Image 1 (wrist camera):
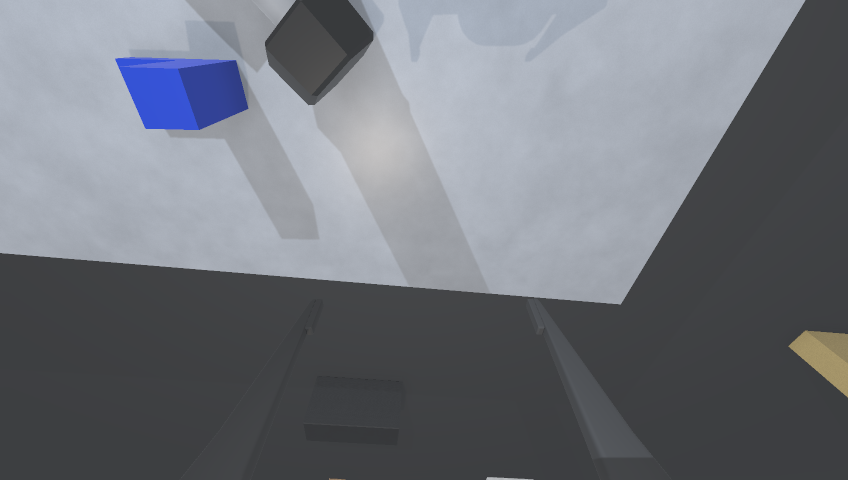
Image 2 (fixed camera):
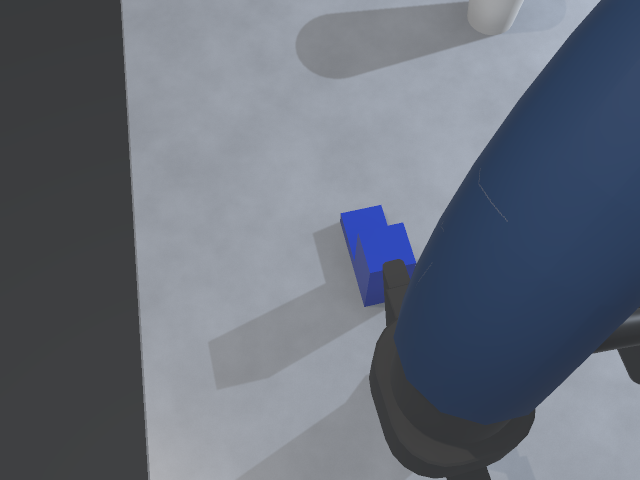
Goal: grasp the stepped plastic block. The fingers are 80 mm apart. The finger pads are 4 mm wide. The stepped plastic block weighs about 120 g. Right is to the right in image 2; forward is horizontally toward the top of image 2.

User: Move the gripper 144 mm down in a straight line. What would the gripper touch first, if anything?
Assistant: Nothing
